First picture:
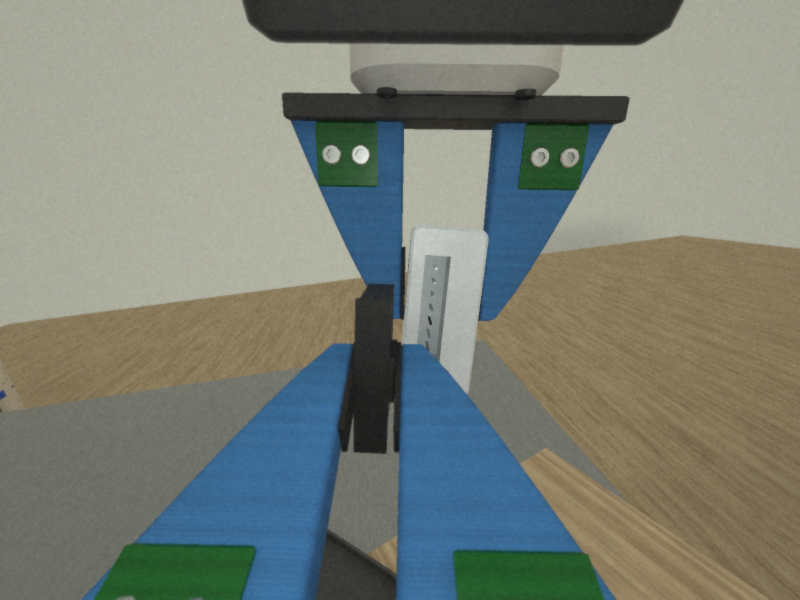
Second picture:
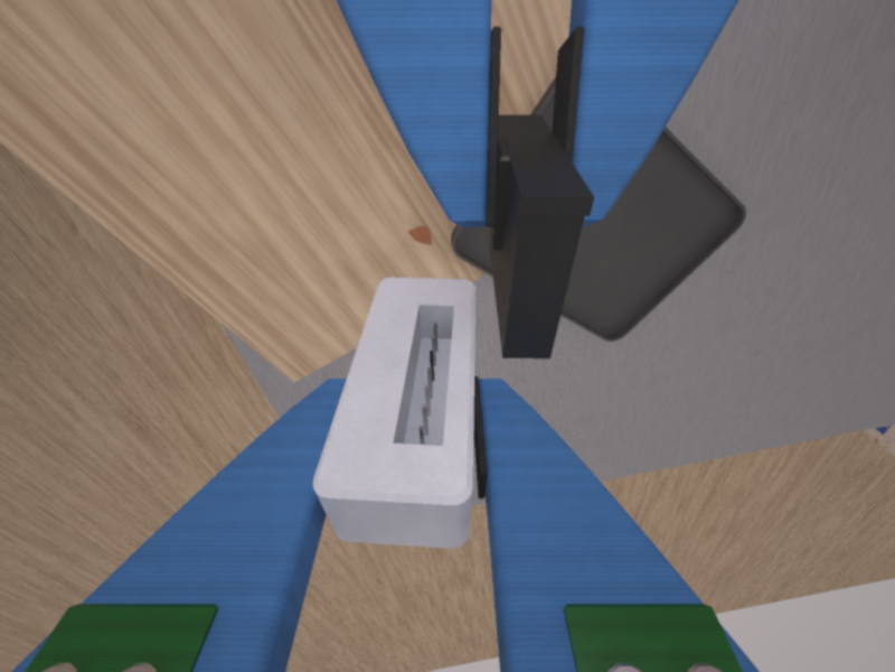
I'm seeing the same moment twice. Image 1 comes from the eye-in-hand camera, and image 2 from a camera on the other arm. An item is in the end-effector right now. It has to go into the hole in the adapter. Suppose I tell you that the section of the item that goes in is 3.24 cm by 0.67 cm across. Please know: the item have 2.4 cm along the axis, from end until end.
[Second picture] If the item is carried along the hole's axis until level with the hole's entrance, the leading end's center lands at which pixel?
(508, 337)
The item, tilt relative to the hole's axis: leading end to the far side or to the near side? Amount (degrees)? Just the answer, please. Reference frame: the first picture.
Near side, 1°
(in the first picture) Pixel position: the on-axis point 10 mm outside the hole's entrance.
(435, 320)
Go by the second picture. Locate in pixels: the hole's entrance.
(428, 362)
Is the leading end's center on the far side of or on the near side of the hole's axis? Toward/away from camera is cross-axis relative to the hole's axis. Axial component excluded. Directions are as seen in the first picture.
Far side
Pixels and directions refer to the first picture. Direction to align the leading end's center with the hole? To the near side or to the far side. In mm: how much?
Near side, 6 mm
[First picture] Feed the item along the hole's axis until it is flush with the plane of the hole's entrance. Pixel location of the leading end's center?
(382, 331)
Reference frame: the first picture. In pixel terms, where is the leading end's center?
(380, 342)
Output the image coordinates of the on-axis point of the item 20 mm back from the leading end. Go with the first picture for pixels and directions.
(373, 373)
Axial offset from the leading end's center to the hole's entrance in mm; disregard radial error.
10 mm
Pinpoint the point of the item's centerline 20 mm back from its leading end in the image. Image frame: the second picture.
(529, 173)
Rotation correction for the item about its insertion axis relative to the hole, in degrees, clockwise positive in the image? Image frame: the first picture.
+2
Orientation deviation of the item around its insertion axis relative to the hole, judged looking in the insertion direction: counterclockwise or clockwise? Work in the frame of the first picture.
counterclockwise
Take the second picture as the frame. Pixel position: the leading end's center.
(514, 293)
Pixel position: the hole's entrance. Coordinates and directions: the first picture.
(432, 311)
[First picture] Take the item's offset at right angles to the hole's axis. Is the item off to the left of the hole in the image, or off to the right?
It's off to the left.
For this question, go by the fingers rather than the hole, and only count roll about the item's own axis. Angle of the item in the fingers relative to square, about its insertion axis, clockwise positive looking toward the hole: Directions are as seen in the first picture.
+2°
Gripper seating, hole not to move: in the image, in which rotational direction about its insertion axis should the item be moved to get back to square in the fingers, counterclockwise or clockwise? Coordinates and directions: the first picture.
Counterclockwise
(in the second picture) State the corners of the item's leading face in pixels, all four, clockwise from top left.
(489, 246), (522, 246), (550, 360), (502, 359)
